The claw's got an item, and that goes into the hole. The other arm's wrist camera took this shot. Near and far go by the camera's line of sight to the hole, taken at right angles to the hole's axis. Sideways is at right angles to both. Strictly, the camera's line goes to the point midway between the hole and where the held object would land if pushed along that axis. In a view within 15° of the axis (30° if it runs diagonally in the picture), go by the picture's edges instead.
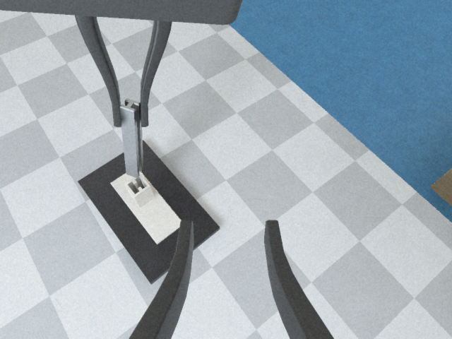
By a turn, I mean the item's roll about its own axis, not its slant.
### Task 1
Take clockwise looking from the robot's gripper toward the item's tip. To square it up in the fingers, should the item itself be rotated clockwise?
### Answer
No

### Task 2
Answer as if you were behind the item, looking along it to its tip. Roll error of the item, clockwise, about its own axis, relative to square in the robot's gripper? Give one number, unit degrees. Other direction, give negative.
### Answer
27.9

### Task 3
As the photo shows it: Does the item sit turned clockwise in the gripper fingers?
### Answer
Yes

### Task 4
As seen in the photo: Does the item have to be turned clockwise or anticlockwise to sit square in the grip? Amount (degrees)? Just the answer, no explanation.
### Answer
27.9° anticlockwise
